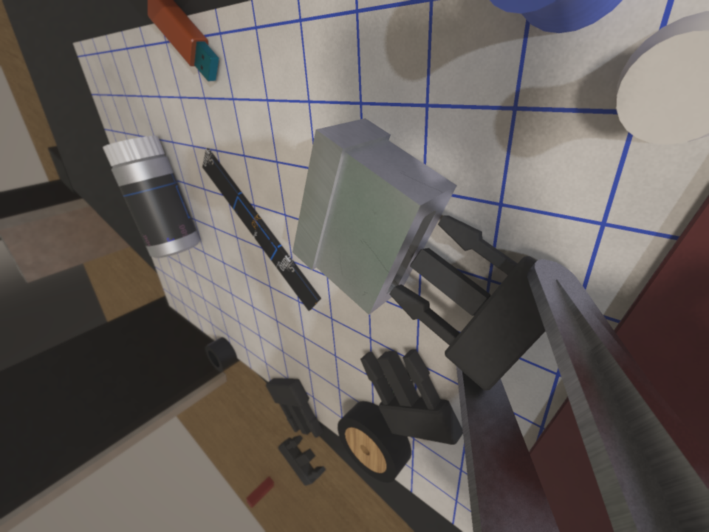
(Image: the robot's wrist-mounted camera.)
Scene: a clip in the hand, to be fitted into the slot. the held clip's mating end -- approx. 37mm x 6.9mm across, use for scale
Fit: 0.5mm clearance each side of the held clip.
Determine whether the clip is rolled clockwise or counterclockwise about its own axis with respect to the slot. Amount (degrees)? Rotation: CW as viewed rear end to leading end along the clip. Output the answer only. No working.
clockwise, 23°

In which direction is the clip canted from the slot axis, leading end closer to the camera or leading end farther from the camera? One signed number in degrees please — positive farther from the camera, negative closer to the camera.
0

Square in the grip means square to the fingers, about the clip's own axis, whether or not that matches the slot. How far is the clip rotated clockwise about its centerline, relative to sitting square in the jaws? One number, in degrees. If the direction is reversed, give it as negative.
+23
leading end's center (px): (418, 256)
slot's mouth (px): (409, 255)
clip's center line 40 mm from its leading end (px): (520, 335)
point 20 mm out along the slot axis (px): (455, 292)
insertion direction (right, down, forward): [-0.71, -0.61, 0.35]
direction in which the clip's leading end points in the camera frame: [-0.71, -0.61, 0.35]

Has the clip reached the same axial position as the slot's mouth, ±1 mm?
no
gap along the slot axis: 3 mm
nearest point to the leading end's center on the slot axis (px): (415, 260)
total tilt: 0°
